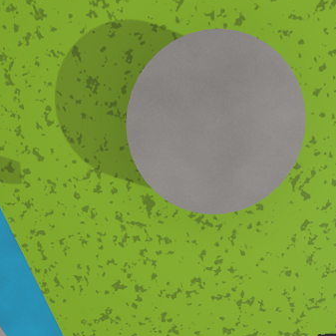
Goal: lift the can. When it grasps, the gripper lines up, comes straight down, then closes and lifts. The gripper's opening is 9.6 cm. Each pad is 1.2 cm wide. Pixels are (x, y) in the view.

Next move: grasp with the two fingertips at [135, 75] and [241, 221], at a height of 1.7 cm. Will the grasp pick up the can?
Yes
